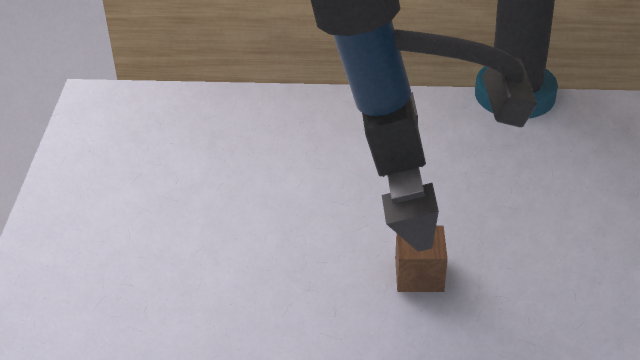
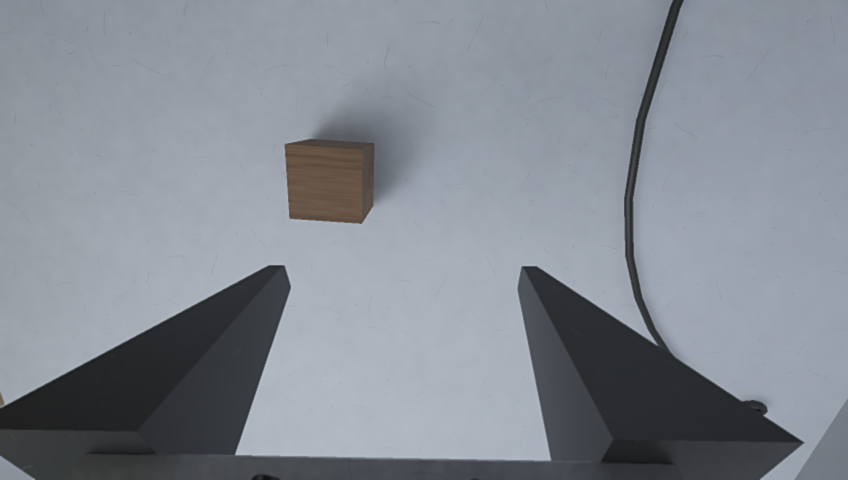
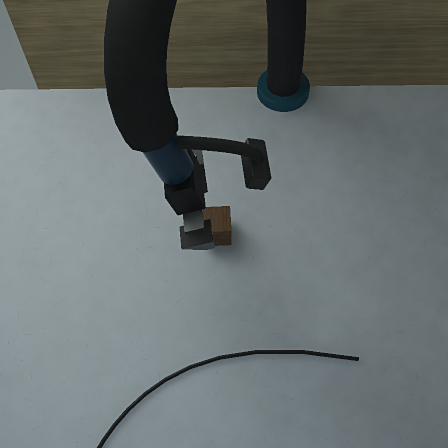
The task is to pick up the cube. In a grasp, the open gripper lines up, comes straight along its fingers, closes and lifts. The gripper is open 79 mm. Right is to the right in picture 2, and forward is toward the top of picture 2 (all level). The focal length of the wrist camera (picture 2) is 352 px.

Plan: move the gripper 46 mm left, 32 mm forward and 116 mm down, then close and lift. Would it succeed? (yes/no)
yes
